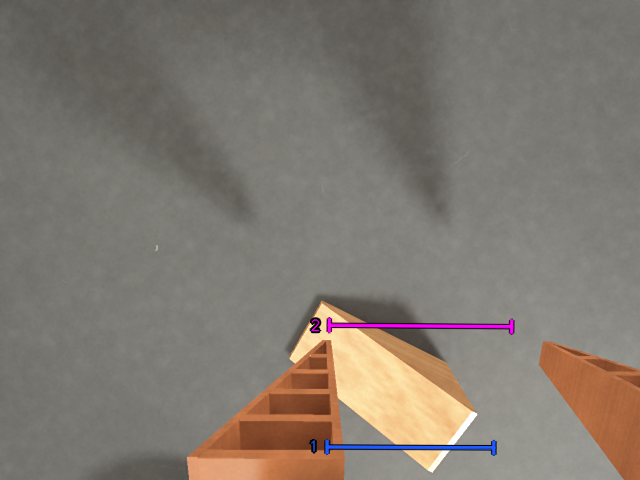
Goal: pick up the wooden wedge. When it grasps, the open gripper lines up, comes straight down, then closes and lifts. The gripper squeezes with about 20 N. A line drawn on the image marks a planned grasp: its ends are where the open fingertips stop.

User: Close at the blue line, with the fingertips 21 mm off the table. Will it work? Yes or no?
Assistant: No
